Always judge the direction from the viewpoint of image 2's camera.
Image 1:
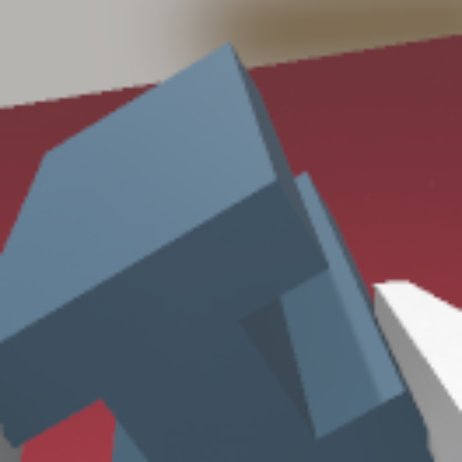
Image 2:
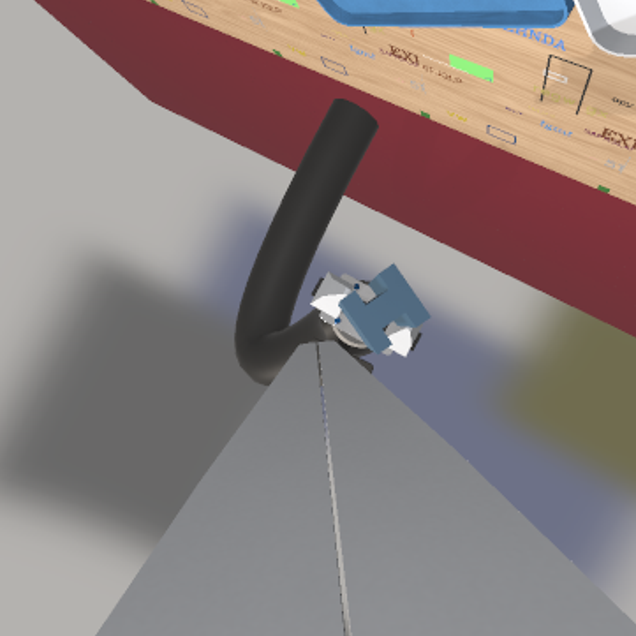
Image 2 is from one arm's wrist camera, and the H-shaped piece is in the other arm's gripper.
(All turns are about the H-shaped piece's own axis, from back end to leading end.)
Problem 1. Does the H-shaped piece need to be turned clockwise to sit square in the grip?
no

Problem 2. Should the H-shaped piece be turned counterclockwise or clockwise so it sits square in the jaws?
counterclockwise
